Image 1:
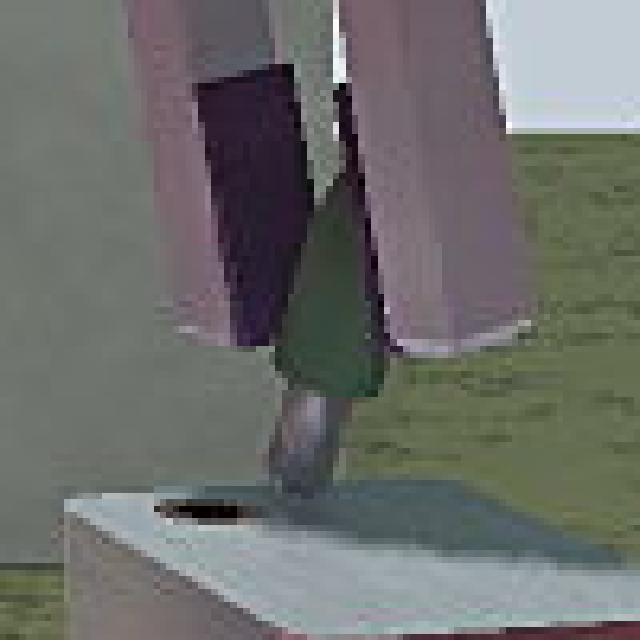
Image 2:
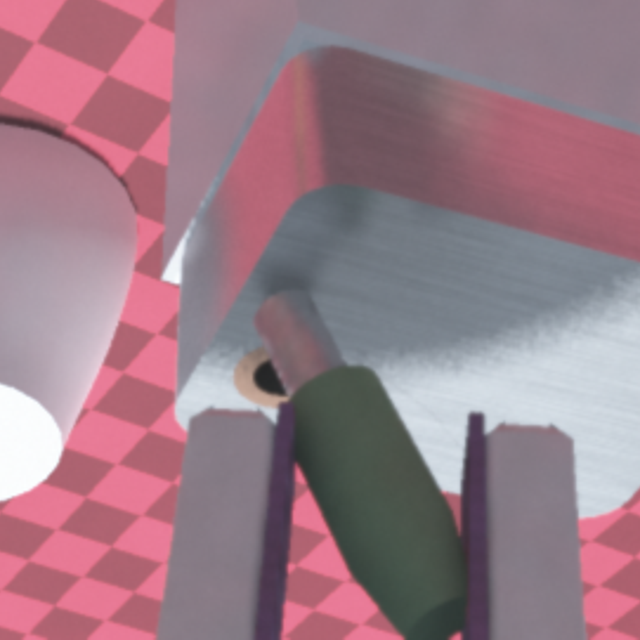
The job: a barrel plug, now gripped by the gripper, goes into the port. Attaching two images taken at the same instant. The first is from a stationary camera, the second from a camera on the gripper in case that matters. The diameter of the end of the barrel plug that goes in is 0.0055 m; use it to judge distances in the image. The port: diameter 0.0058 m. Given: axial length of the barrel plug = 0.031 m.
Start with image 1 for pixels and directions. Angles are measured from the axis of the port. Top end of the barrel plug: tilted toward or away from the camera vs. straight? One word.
toward
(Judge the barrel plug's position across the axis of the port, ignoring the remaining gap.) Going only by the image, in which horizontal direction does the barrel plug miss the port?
Rightward
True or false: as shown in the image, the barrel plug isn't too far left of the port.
True
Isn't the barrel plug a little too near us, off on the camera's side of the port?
No
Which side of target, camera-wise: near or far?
Far.
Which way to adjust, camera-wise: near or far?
Near.
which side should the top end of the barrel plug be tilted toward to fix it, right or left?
left
